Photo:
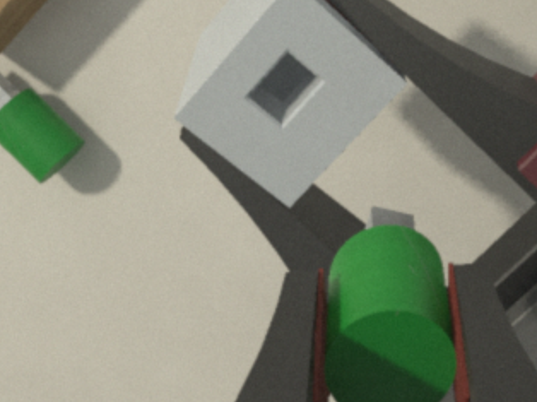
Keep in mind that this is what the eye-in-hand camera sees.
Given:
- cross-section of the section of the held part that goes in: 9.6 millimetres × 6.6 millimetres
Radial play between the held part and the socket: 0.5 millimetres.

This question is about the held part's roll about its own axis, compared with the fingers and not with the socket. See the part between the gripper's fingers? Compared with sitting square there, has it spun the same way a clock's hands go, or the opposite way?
It has spun the same way as a clock's hands, by 17°.
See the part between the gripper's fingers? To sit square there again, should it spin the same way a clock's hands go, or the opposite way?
It should spin the opposite way to a clock's hands, by 17°.
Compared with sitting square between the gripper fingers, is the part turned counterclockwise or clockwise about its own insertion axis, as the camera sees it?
Clockwise
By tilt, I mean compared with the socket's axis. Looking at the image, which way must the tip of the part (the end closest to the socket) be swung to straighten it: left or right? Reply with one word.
left
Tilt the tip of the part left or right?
Left
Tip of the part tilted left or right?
Right
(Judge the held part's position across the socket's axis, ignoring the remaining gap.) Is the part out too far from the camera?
Yes
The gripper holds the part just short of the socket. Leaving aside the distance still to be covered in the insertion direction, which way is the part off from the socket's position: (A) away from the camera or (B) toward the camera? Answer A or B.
A
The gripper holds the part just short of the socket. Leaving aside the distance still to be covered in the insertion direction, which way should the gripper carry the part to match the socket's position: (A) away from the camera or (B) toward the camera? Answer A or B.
B
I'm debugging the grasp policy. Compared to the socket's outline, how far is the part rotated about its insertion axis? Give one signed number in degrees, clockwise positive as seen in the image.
-28°
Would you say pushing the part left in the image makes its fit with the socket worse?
No
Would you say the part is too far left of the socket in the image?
No
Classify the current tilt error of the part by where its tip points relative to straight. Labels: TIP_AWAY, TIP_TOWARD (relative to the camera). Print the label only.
TIP_TOWARD
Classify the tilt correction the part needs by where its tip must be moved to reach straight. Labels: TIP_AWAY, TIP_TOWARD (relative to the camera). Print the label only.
TIP_AWAY
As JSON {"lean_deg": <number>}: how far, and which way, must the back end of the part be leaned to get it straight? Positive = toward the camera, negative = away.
{"lean_deg": 3}
